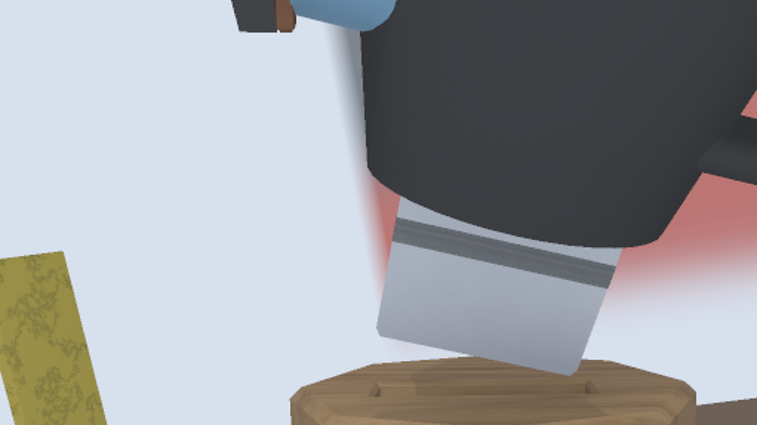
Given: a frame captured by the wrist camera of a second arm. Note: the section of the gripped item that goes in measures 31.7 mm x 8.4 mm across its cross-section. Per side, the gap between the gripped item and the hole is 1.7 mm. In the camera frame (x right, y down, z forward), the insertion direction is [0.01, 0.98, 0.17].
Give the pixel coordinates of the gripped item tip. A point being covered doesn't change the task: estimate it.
(477, 340)

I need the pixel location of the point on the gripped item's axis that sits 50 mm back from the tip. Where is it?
(562, 31)

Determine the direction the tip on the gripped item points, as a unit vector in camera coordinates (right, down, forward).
[-0.22, 0.75, 0.62]

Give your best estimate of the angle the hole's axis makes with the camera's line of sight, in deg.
79 degrees

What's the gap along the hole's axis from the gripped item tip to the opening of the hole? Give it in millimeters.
8 mm

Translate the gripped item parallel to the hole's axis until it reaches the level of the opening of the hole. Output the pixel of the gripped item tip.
(478, 391)

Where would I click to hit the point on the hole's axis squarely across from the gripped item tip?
(482, 337)

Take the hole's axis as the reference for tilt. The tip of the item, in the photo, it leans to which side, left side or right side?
left

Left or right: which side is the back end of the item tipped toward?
Right

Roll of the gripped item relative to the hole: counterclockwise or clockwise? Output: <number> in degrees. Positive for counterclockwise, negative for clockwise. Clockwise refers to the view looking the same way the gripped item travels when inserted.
-1

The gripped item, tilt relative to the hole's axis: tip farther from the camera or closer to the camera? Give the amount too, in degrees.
farther, 30 degrees

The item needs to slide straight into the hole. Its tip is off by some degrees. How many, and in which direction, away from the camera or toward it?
30 degrees, away from the camera.

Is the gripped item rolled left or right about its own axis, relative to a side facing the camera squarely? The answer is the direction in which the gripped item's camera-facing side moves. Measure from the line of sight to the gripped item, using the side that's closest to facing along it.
right

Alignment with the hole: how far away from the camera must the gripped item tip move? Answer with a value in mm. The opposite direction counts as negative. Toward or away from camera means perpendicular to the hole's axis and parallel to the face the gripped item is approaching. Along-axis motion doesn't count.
+4
